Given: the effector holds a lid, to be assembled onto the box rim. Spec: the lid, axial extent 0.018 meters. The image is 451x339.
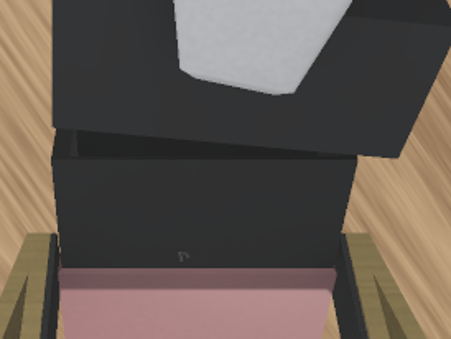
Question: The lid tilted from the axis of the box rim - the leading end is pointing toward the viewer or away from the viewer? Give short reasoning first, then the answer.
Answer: Leading end at x=224, y=106
10 mm back along its center line: x=239, y=37
If it were straight, that would be at x=230, y=32
The difference has a component of 4.2 px toward the viewer
At about 3.64 px/mm, that's 4.2 / 3.64 = 1.2 mm
Its rear end leans asin(1.2 / 10) = 7° that way, so its leading end points away from the viewer
Answer: away
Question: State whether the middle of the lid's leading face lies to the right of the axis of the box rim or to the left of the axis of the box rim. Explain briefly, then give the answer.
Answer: Leading end at x=224, y=106, box rim at x=201, y=134
Gap along the axis ≈ 4.3 mm
Pushed straight on, it lands at x=221, y=135
Its miss has a component of 19.7 px to the right
Scale that way ≈ 7.57 px/mm
Offset = 19.7 / 7.57 = 2.6 mm
Answer: right
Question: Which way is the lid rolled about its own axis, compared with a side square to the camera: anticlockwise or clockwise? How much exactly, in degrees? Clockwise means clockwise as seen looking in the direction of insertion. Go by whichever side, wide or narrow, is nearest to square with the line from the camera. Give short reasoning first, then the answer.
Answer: Across its leading end, its midline runs from x=58, y=91 to x=385, y=121
Square to the camera, that would run from x=63, y=74 to x=388, y=140
So it's rolled about 10° anticlockwise
Answer: 10 deg anticlockwise
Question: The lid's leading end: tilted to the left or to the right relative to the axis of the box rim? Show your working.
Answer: Leading end at x=224, y=106
10 mm back along its center line: x=239, y=37
If it were straight, that would be at x=230, y=32
The difference has a component of 9.2 px to the right
At about 8.45 px/mm, that's 9.2 / 8.45 = 1.1 mm
Its rear end leans asin(1.1 / 10) = 6° that way, so its leading end points to the left
Answer: left
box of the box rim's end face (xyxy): [50, 112, 358, 159]
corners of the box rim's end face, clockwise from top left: x=58, y=112, x=340, y=112, x=358, y=159, x=50, y=159
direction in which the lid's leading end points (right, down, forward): [-0.10, 0.64, 0.76]
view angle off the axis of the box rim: 58 deg
